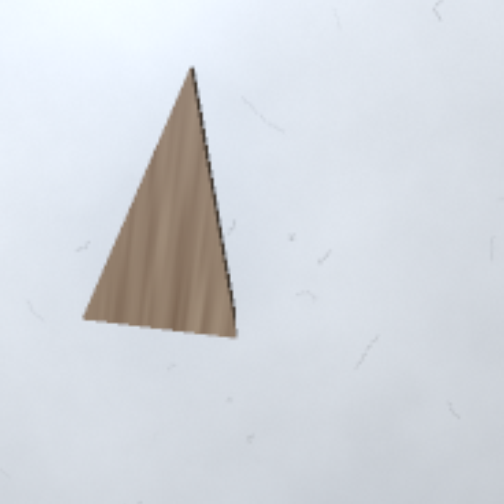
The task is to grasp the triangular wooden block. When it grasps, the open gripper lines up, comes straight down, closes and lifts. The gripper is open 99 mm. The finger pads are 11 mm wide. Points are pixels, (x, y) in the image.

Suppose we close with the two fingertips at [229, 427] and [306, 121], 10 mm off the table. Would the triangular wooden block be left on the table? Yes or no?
Yes
